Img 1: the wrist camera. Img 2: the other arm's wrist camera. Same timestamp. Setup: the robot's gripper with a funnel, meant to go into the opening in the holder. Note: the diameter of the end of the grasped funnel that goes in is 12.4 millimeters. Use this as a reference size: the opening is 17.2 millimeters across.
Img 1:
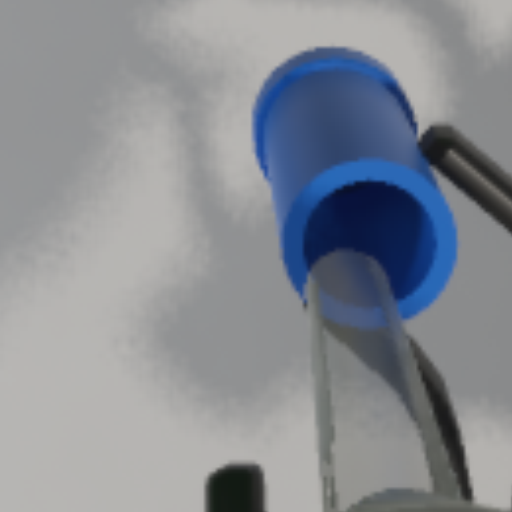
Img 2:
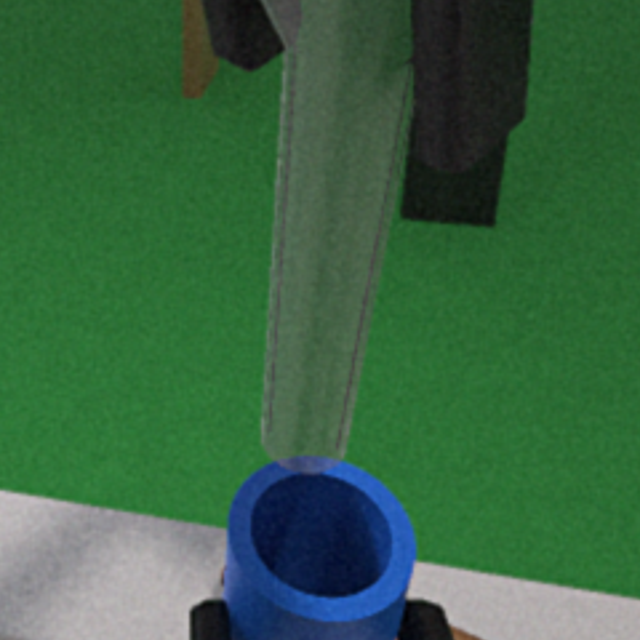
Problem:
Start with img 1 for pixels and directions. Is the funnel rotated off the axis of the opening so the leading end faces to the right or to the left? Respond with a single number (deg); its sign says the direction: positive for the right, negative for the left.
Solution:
+1.3
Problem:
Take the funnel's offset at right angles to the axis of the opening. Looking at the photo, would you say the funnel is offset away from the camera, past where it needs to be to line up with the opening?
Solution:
No
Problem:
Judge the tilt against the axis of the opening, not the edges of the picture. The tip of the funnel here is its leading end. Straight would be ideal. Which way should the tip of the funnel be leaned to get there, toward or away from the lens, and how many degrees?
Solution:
Toward the lens, 3.5°
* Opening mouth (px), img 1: (369, 244)
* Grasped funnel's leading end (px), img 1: (347, 290)
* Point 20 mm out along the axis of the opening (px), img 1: (395, 327)
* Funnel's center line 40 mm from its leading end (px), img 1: (389, 495)
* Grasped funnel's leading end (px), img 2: (303, 440)
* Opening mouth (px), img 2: (320, 531)
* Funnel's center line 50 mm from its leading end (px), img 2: (354, 38)
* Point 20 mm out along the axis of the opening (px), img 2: (338, 417)
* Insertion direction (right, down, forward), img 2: [0.00, 0.85, 0.53]
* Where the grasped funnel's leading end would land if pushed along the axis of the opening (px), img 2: (294, 506)
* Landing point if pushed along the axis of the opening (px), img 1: (335, 243)
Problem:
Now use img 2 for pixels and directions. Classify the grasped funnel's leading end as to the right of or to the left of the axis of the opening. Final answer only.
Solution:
Left
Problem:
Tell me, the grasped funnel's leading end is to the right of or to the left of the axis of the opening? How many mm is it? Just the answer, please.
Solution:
Left, 3.5 mm
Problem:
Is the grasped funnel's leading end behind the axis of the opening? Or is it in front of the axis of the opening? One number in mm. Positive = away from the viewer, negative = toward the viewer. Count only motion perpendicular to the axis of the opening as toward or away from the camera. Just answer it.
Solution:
+2.7
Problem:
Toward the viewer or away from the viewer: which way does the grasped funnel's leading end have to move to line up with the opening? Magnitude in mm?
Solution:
Toward, 2.7 mm
